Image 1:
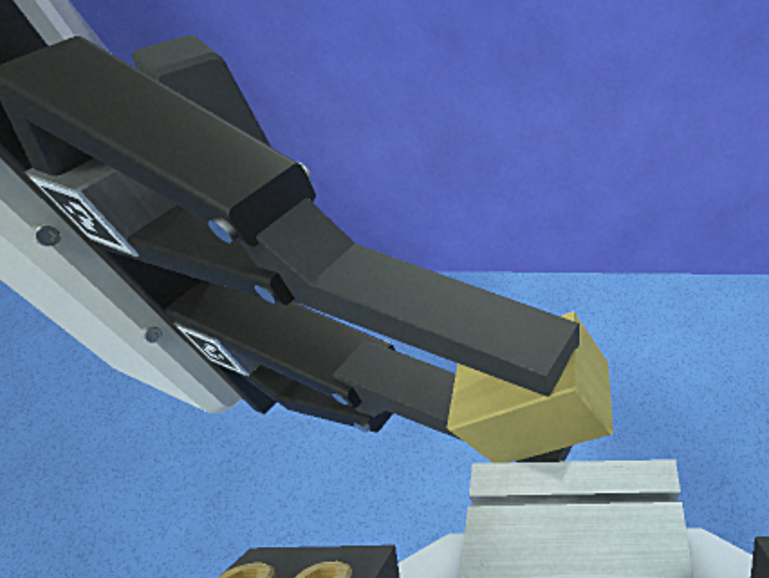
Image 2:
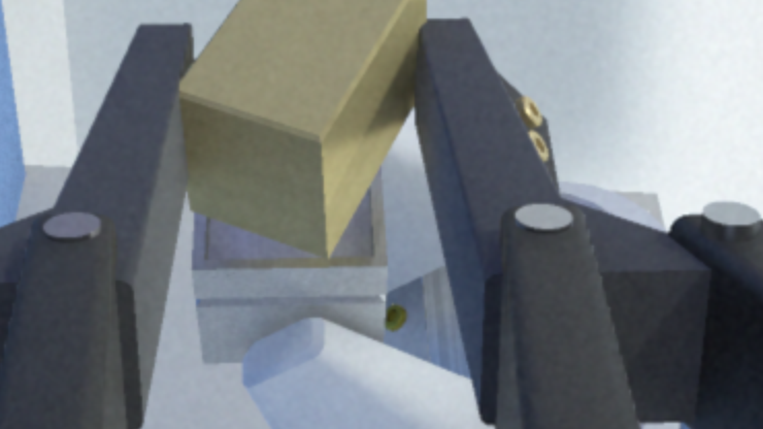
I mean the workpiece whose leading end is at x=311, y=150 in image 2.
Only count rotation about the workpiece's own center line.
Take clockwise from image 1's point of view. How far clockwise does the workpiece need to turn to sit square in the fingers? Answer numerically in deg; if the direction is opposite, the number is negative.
26
